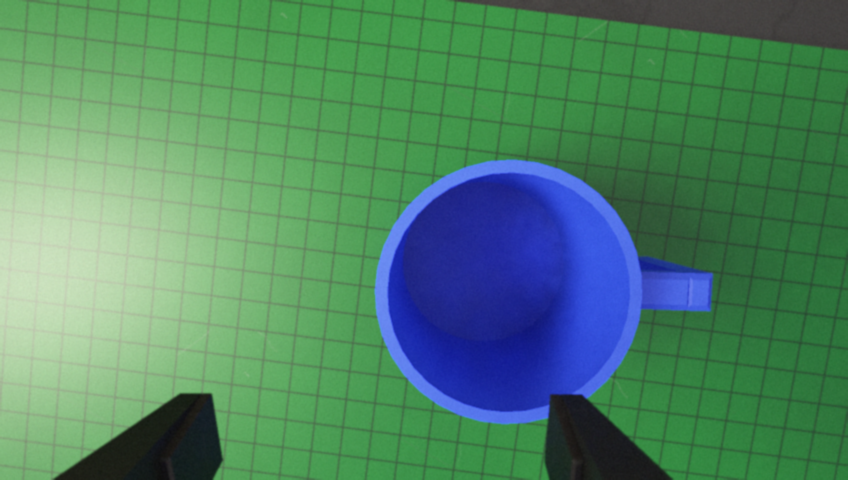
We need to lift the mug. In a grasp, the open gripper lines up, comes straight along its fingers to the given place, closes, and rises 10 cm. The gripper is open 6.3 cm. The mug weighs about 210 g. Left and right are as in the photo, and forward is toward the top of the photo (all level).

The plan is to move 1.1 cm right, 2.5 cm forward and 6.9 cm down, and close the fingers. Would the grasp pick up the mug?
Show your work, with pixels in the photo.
Open fingertips: [338, 257] and [537, 257]
Their height above the table: 7.4 cm
Way in: clear.
The fingers overlap it by 1.3 cm from their tips.
Width at the pads: 0.8 cm
Once gripped, the pads press on it about 10° from head-on.
Weight: about 210 g
Center of mass: [506, 272]
The pads can hold that.
Answer: Yes.

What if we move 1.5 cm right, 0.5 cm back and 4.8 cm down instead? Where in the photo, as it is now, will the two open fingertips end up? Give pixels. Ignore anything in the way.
[339, 372] and [563, 373]
